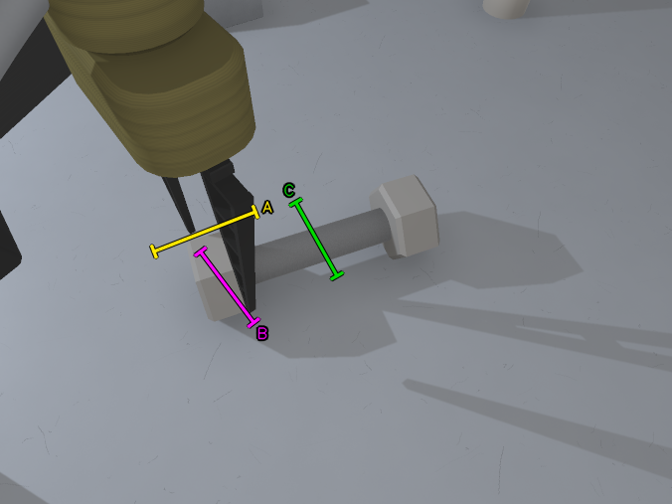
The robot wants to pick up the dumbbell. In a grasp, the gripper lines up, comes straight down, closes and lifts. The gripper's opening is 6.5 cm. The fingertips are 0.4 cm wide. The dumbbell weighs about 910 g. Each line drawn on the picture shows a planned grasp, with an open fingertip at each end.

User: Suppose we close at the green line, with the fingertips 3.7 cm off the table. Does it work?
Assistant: No
